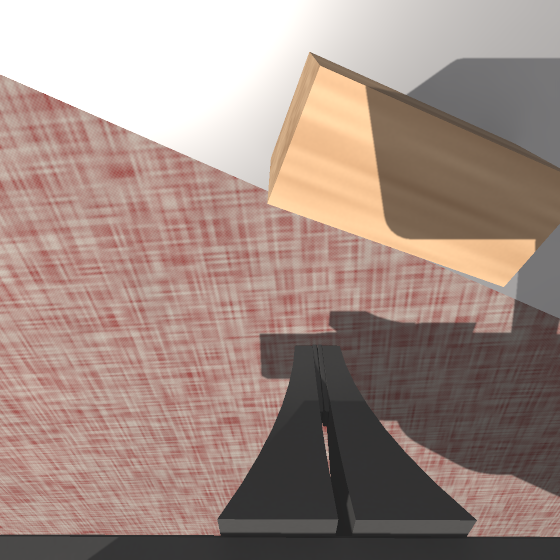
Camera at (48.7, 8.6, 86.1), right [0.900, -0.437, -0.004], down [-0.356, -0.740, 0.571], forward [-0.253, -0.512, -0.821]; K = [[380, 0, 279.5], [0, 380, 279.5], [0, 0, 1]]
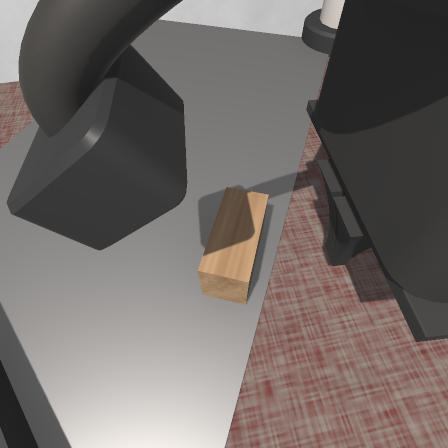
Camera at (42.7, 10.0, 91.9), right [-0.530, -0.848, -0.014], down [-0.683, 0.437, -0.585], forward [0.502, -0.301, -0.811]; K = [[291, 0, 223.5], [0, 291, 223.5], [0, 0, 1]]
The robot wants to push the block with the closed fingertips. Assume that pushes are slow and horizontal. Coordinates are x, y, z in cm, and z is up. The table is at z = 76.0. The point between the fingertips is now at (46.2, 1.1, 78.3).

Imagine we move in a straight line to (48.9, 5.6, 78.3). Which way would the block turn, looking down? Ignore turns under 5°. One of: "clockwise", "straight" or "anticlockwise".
clockwise

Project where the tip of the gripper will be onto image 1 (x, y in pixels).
(354, 169)

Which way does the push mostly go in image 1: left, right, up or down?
up

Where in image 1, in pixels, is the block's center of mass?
(407, 169)

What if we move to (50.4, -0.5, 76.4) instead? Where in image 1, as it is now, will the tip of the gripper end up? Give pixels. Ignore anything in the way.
(451, 298)

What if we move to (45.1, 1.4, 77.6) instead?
(276, 339)

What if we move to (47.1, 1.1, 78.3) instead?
(348, 341)

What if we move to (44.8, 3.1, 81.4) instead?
(225, 419)
